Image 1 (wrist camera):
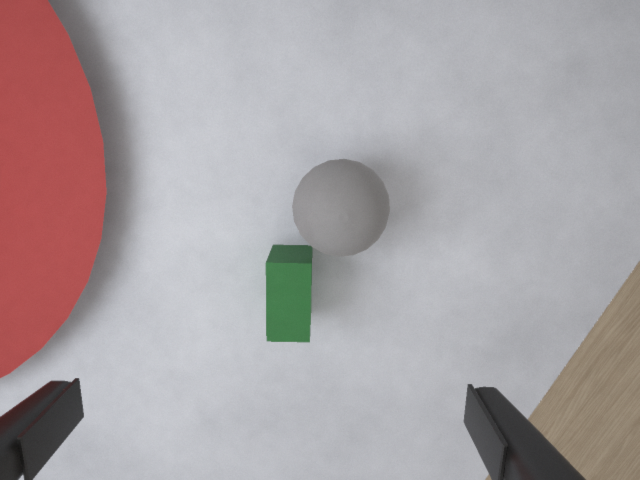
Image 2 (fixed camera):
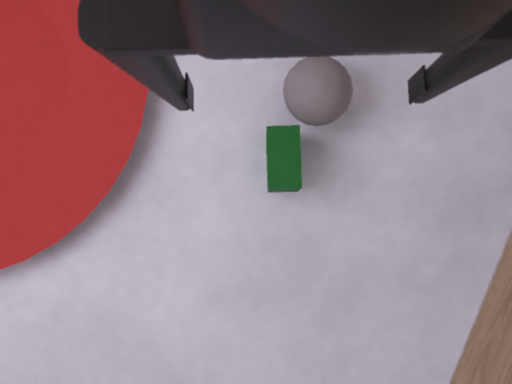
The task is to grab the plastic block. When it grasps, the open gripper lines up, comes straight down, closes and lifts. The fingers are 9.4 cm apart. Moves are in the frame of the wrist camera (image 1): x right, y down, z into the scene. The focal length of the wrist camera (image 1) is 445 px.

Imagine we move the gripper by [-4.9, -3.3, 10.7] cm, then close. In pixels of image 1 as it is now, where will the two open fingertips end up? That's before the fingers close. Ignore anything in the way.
[98, 252] and [292, 255]

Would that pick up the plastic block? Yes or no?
No

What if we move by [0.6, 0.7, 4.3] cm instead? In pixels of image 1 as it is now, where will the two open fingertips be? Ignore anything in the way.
[166, 373] and [442, 377]

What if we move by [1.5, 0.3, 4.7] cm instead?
[197, 357] and [465, 361]

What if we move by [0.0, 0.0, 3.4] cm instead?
[139, 359] and [430, 364]

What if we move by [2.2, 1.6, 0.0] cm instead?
[171, 464] and [554, 469]

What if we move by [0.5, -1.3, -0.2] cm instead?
[96, 345] and [487, 351]

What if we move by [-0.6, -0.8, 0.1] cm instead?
[58, 364] and [438, 370]
